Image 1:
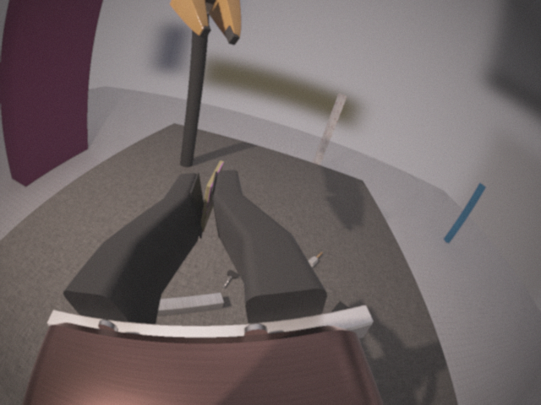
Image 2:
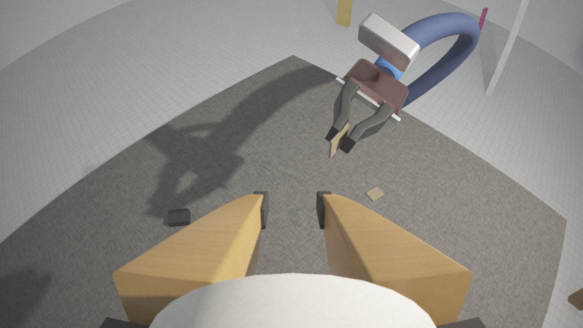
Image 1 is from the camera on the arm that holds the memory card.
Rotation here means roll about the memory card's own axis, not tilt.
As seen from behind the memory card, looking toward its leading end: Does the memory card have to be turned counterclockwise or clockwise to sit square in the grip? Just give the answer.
Counterclockwise

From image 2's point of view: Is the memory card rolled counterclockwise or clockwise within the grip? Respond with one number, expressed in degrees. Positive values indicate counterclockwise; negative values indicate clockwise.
17

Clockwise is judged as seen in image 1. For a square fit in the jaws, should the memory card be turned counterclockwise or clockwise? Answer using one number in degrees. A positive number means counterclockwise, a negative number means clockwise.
17
